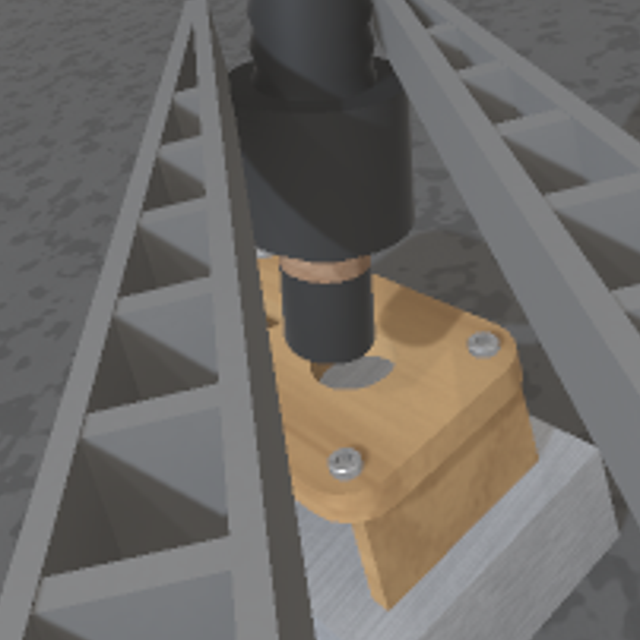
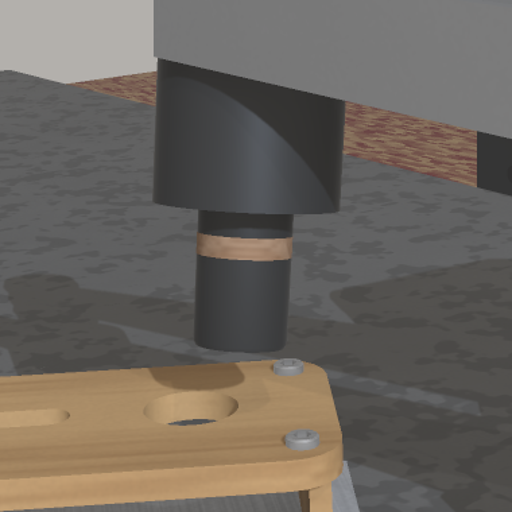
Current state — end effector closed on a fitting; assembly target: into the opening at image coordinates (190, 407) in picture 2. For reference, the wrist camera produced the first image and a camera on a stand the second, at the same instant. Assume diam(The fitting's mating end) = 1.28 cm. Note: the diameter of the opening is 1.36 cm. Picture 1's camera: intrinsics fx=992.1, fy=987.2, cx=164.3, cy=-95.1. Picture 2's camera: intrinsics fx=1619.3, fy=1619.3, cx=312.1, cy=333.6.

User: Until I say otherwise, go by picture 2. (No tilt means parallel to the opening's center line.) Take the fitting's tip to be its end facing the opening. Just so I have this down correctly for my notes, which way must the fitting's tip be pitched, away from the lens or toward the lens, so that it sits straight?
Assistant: Away
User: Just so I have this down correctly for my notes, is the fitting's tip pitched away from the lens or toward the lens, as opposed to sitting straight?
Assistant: Toward
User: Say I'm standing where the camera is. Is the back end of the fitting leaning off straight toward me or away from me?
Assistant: Away
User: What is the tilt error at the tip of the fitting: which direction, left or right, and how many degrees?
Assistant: Left, 6°
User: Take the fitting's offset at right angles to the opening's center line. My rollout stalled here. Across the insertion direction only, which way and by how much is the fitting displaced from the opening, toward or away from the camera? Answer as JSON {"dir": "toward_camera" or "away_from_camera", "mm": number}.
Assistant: {"dir": "toward_camera", "mm": 8.2}
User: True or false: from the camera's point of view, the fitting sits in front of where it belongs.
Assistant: True
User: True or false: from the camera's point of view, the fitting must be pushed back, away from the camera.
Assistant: True
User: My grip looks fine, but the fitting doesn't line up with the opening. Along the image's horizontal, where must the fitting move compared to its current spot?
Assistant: To the left of it.
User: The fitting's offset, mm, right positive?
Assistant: 7.3 mm
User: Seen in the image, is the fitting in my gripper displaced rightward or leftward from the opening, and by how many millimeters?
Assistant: Rightward, 7.3 mm
